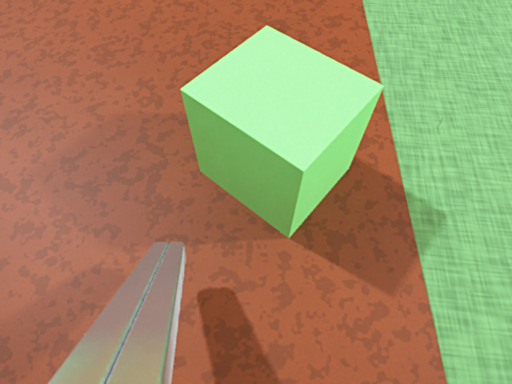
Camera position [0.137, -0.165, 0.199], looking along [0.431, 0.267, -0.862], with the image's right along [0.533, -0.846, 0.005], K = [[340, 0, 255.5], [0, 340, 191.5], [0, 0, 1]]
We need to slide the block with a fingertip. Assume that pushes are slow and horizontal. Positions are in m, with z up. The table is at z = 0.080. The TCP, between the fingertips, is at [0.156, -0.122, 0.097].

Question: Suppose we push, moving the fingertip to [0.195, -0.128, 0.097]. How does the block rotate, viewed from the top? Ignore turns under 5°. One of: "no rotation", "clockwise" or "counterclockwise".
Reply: no rotation

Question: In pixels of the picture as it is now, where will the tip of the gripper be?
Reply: [253, 169]

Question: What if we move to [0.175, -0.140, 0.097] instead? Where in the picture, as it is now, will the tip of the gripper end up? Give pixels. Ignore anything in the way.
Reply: [250, 228]

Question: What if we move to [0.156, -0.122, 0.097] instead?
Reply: [170, 248]
